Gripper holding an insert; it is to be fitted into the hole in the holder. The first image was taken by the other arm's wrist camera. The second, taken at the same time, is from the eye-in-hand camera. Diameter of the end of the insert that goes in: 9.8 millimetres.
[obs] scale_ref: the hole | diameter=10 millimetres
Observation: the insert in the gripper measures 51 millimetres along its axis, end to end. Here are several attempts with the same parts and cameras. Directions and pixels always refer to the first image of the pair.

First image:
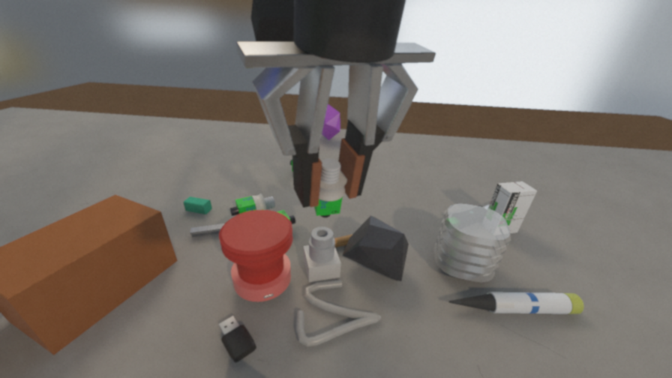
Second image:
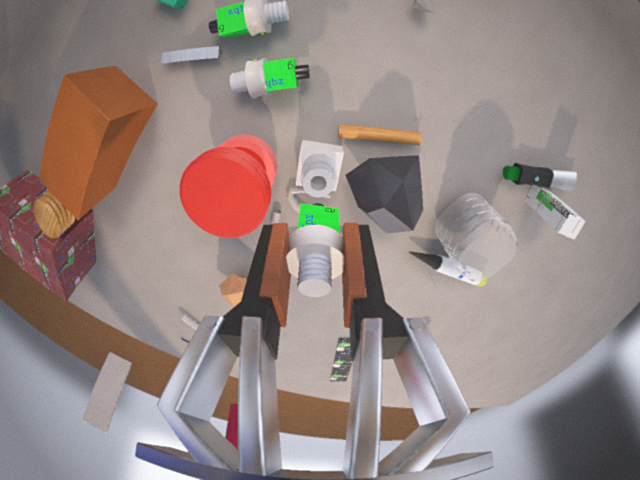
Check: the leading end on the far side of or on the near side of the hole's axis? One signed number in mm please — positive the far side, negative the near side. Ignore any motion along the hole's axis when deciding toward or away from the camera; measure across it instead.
-5
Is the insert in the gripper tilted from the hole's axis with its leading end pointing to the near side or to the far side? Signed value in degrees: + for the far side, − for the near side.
9
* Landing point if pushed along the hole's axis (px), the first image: (324, 236)

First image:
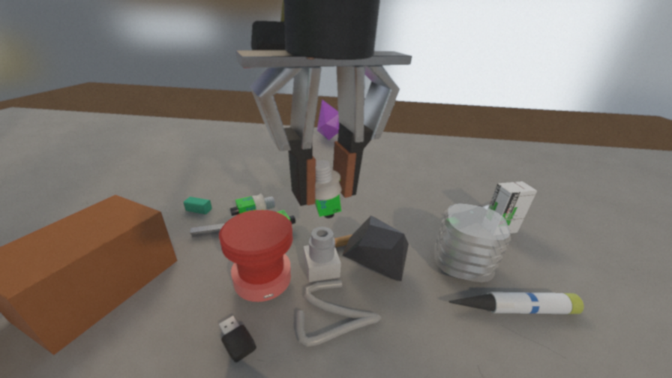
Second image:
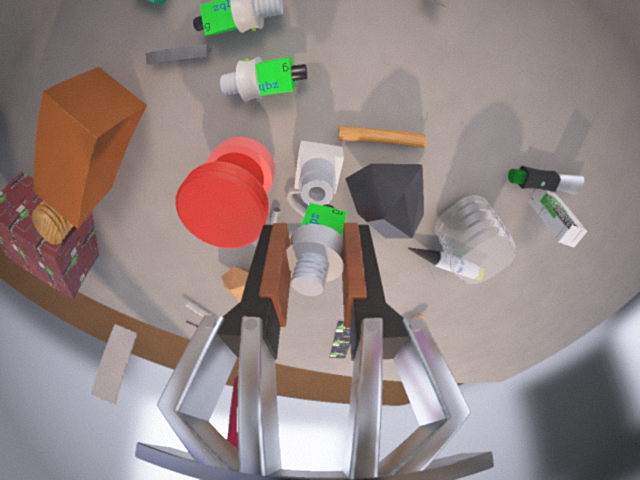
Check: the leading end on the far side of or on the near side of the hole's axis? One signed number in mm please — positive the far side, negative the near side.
3
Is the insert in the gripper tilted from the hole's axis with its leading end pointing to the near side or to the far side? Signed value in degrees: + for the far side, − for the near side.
5
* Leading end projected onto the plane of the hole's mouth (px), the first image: (328, 231)

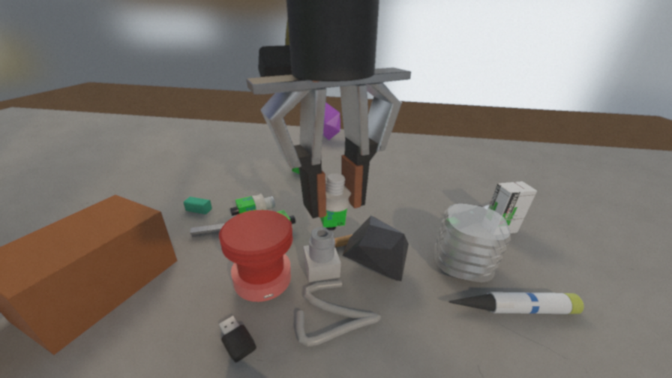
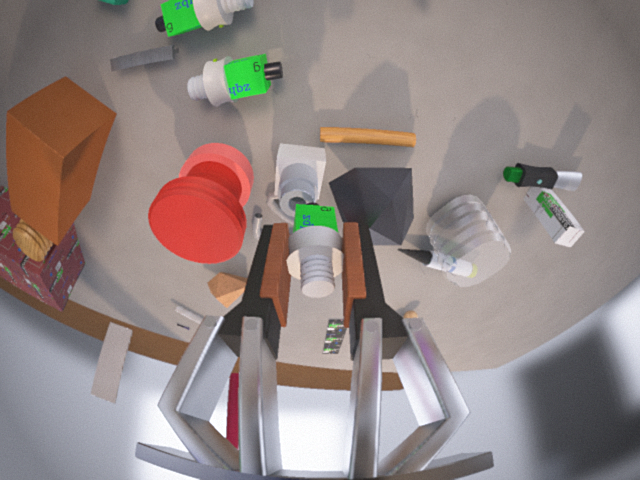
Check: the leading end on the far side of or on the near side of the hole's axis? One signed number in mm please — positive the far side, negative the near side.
3
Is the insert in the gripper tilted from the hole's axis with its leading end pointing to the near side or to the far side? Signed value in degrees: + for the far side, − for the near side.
0
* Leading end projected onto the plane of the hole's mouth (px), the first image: (330, 231)

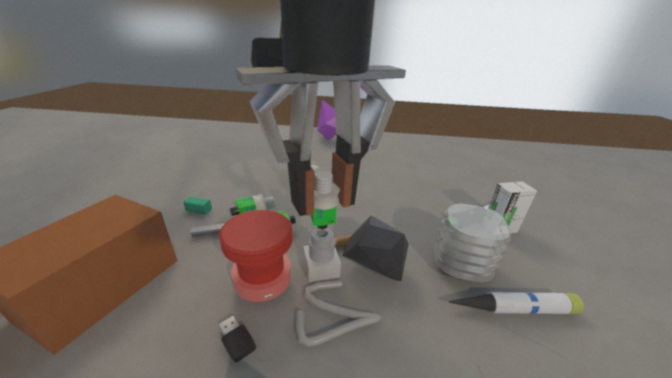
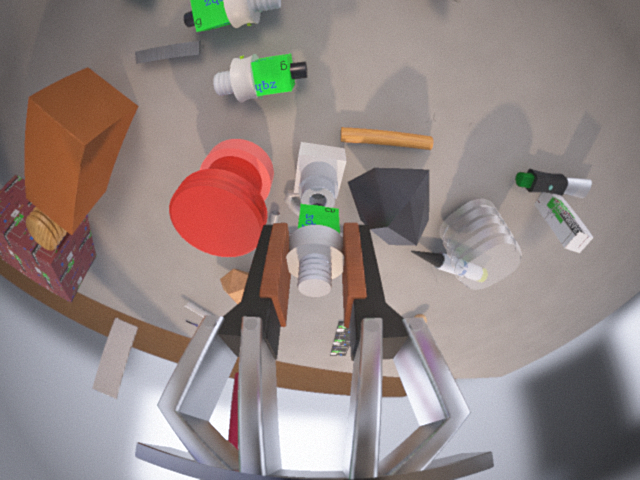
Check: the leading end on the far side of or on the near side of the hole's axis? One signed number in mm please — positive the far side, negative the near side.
0
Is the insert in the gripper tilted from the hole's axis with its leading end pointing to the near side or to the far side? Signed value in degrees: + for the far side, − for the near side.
0
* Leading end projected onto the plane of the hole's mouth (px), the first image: (322, 233)
